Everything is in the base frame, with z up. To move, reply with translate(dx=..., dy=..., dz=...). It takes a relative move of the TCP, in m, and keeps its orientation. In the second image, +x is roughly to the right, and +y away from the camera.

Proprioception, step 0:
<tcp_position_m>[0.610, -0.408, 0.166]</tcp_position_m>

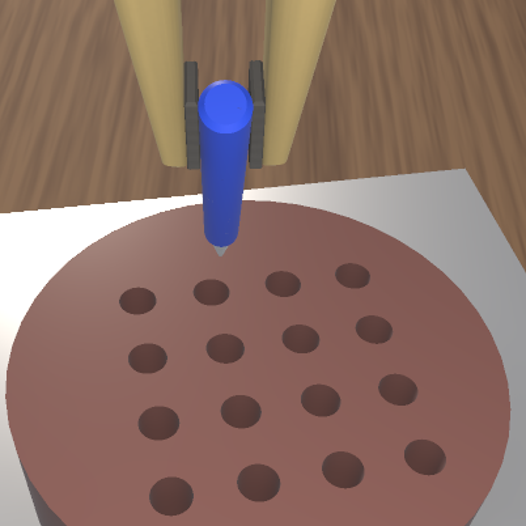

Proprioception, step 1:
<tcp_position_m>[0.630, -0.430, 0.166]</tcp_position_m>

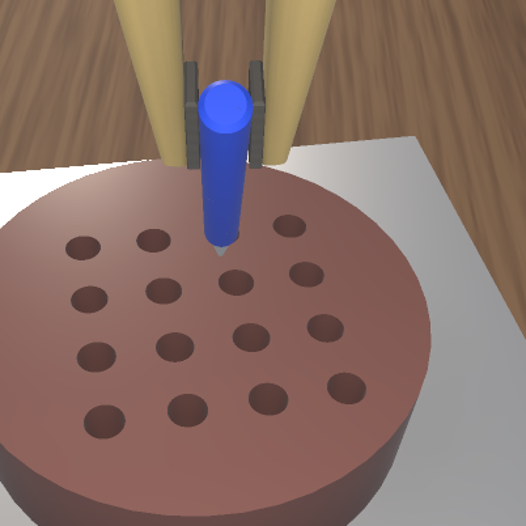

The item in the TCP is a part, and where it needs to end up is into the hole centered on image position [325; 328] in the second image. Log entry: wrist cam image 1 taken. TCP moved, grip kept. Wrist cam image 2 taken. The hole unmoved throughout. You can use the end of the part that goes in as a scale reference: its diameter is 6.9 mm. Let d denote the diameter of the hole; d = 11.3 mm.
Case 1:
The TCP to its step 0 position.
translate(dx=-0.020, dy=0.022, dz=0.000)
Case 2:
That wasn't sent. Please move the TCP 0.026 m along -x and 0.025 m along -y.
translate(dx=-0.026, dy=-0.025, dz=0.000)
